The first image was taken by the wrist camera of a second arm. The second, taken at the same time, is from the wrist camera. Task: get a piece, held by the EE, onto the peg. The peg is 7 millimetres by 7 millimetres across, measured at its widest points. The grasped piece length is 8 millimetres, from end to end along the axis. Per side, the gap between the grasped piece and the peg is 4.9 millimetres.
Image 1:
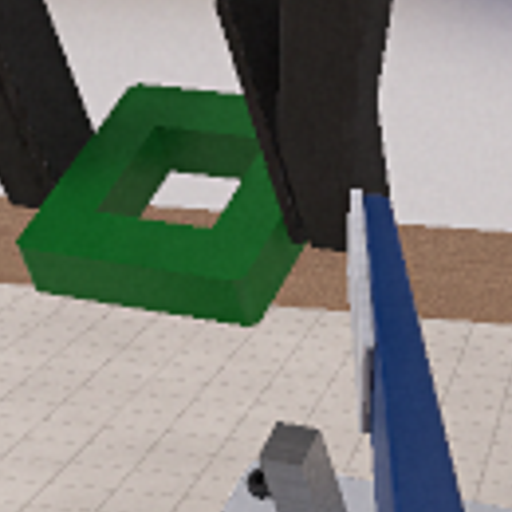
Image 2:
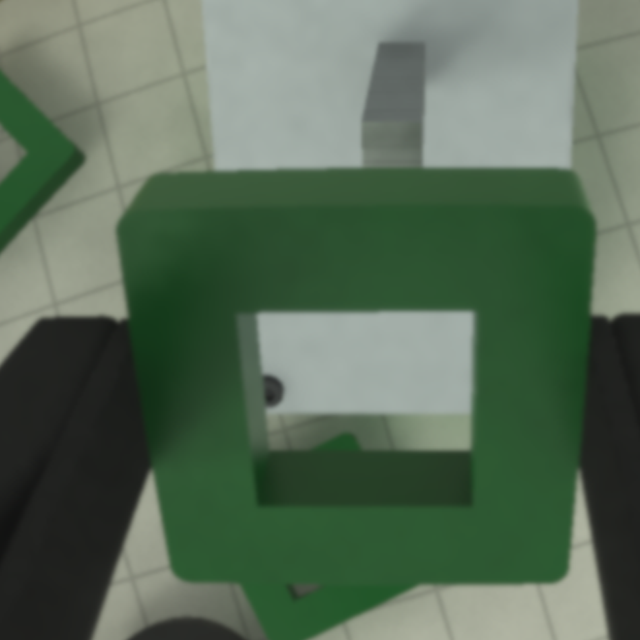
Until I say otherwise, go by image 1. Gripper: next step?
It's lined up and straight, so push it straight on.
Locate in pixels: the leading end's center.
(198, 221)
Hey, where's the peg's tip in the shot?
(289, 443)
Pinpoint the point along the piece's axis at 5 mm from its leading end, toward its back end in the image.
(188, 192)
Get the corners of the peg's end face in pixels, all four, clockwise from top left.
(277, 421), (320, 429), (301, 466), (257, 457)
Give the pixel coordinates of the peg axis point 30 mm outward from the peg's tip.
(237, 293)
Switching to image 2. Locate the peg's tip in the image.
(392, 150)
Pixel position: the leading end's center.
(365, 361)
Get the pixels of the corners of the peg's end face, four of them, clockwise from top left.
(361, 122), (422, 121), (422, 178), (362, 178)
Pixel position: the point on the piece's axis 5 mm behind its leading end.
(362, 394)
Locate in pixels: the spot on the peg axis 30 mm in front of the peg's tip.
(379, 257)
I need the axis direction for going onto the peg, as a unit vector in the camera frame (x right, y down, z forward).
[0.00, -0.55, 0.84]
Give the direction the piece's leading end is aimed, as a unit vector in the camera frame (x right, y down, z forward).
[0.00, -0.54, 0.84]
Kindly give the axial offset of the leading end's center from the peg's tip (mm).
45.2 mm
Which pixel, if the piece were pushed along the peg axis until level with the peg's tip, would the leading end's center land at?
(388, 168)
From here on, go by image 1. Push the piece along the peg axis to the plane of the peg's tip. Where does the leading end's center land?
(279, 454)
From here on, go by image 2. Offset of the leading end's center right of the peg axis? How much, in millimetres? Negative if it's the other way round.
-0.2
